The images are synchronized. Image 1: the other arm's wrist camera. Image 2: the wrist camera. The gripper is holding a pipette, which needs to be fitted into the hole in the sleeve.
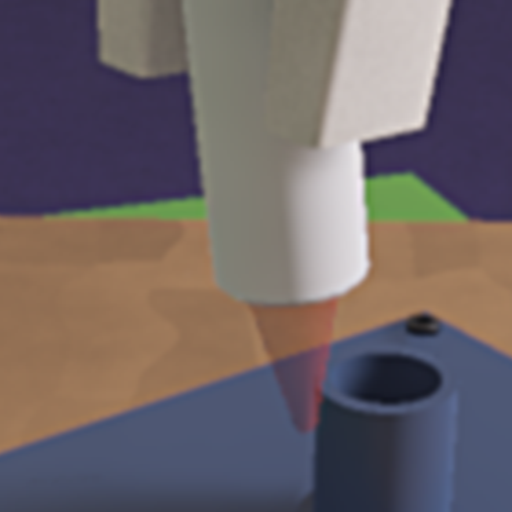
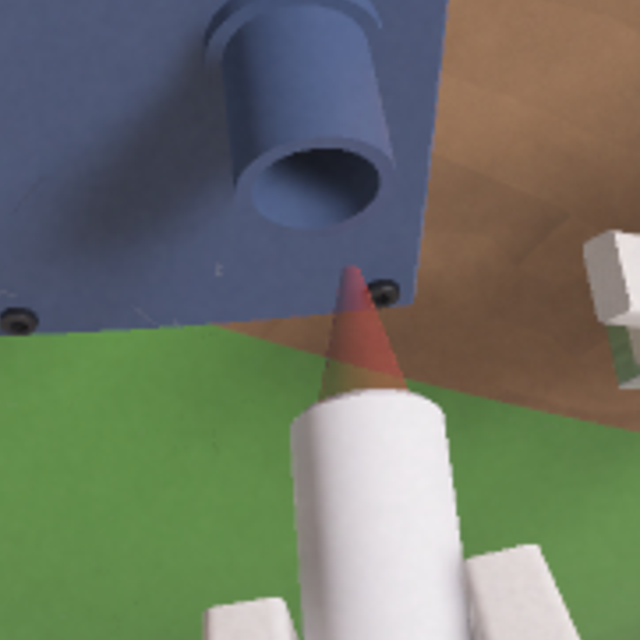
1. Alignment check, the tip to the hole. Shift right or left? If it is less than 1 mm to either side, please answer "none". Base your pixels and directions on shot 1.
Right
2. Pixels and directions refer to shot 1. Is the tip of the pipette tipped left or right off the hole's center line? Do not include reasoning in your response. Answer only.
Right
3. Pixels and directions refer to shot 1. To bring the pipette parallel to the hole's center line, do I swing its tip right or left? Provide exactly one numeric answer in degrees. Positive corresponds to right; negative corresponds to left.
-5.3
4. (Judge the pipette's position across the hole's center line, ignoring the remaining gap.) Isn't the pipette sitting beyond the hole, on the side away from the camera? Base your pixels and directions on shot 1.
No
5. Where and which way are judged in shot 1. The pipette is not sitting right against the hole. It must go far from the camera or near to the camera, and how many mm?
Far from the camera, by 12.9 mm.
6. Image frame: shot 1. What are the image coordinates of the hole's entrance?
[386, 377]
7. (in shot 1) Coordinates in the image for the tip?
[305, 427]
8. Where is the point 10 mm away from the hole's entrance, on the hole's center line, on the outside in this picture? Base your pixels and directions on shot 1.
[390, 302]
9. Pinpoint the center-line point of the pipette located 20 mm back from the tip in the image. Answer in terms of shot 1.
[290, 265]
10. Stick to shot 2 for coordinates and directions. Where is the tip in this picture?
[350, 270]
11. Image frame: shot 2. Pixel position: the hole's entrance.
[316, 189]
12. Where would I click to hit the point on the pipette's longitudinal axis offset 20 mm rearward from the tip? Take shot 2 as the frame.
[366, 428]
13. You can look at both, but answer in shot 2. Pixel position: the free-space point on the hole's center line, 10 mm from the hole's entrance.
[328, 266]
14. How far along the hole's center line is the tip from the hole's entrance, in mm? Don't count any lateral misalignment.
0.3 mm
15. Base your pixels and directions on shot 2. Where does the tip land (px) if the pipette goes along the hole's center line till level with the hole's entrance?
[350, 268]
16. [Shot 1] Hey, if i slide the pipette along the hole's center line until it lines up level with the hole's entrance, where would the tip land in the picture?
[304, 429]
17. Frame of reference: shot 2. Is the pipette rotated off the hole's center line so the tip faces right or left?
Right
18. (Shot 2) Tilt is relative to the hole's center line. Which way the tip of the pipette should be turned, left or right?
It should be turned to the left.
